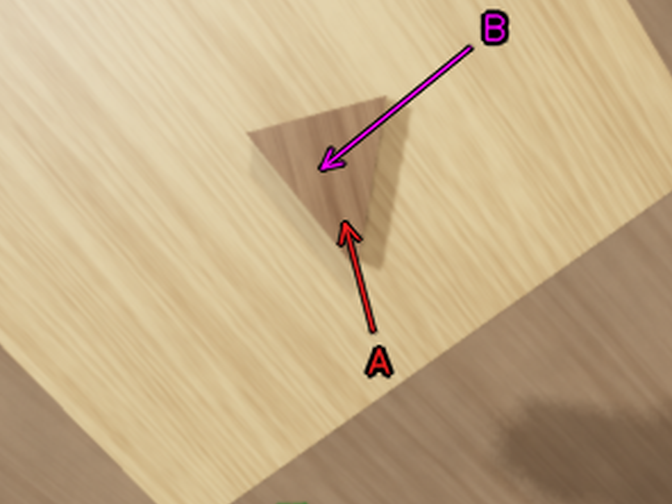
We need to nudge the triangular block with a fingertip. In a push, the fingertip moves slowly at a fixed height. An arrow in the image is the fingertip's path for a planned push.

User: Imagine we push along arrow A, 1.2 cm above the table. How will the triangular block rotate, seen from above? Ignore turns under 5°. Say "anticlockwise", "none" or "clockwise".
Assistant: none
